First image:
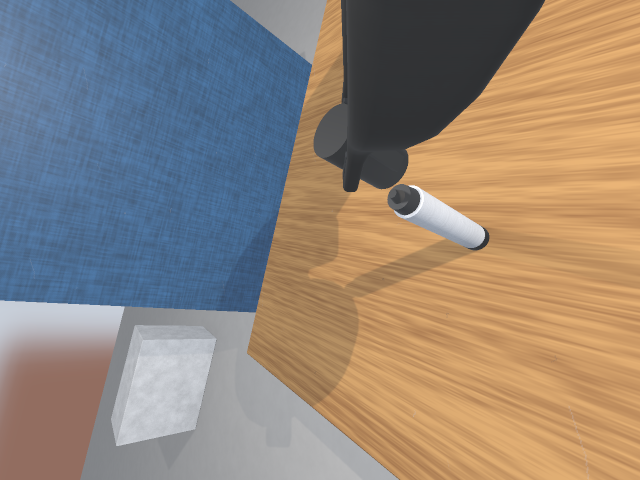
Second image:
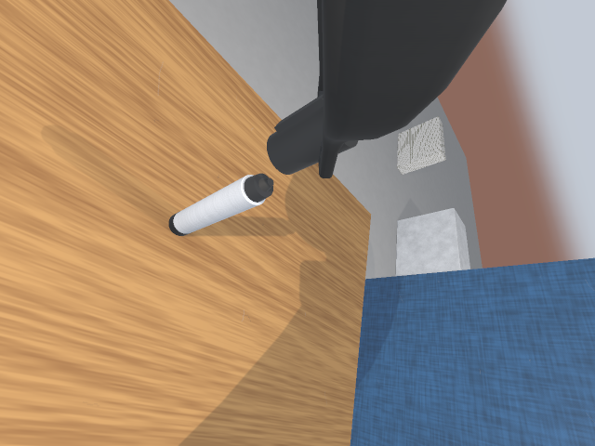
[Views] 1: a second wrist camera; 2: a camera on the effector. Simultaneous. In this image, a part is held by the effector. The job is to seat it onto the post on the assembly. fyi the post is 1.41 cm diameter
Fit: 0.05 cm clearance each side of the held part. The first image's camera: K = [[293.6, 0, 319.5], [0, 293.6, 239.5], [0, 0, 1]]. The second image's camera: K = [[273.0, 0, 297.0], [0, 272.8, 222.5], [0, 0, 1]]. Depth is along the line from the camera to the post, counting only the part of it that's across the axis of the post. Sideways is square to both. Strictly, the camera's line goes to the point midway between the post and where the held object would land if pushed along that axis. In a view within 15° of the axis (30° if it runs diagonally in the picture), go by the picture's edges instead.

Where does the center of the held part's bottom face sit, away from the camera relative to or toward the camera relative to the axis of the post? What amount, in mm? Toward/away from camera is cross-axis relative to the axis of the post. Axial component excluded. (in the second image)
Toward, 9.2 mm
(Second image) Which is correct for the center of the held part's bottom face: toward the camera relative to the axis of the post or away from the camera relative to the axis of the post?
Toward
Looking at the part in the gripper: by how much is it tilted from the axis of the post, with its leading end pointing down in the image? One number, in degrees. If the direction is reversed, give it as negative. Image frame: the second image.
-1.1
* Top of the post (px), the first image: (392, 193)
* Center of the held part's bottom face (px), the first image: (388, 167)
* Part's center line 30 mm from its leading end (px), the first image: (333, 131)
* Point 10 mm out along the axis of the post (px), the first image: (379, 186)
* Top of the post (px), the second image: (270, 182)
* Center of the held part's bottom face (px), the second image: (282, 154)
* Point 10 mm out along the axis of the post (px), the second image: (284, 175)
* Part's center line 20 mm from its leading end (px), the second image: (320, 134)
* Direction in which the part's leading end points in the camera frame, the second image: [-0.73, 0.20, 0.65]
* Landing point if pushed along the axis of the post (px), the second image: (250, 171)
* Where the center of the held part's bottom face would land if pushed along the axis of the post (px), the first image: (417, 185)
